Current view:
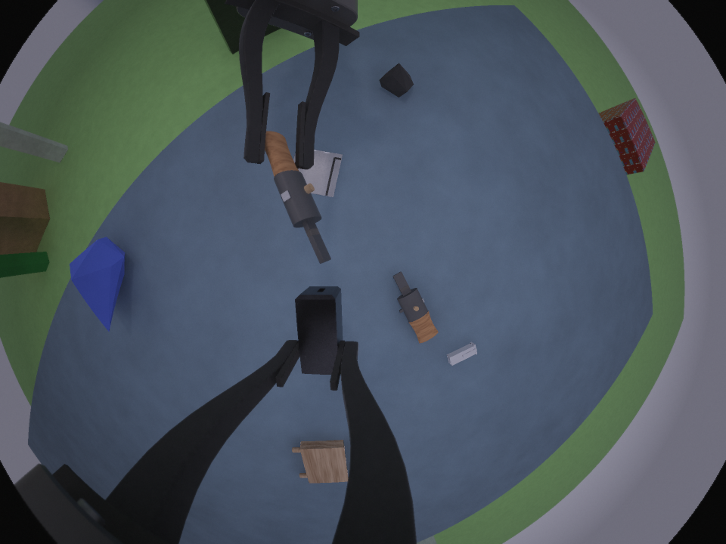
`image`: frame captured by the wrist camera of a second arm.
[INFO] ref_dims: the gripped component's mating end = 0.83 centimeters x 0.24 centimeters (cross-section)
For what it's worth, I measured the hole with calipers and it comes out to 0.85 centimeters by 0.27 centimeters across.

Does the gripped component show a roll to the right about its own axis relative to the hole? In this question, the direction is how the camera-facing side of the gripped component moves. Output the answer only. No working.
No
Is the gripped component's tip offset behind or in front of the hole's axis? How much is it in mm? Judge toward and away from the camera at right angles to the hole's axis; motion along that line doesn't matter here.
Unclear from this view: probably between 9.0 mm in front and 2.0 mm behind. A closer look or another angle would help.
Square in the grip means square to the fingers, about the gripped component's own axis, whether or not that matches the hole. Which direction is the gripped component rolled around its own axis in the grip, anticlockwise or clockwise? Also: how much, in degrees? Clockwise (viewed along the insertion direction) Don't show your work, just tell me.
Anticlockwise, 29 degrees
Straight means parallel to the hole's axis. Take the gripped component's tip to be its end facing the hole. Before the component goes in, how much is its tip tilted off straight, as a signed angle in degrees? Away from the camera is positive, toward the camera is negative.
-7°
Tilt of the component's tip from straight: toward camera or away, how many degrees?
Toward, 7°
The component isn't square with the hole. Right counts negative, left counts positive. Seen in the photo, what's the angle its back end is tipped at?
23°
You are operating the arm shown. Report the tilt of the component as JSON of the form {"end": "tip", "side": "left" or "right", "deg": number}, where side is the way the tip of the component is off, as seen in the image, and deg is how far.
{"end": "tip", "side": "right", "deg": 23}
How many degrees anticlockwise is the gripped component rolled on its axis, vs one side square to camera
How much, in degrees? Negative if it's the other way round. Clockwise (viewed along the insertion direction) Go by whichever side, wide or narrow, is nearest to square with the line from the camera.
-25
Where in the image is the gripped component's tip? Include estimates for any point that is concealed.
(325, 261)
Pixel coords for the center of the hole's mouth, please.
(321, 290)
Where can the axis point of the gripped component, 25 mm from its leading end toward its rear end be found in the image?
(303, 210)
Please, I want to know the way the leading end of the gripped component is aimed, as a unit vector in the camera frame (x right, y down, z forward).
[0.42, 0.91, 0.07]
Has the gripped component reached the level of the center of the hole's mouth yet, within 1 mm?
No
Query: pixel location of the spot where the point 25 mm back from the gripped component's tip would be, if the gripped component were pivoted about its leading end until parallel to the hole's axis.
(324, 204)
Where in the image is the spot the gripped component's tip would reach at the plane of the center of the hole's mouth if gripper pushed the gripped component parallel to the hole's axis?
(326, 290)
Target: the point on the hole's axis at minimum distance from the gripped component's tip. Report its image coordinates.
(320, 261)
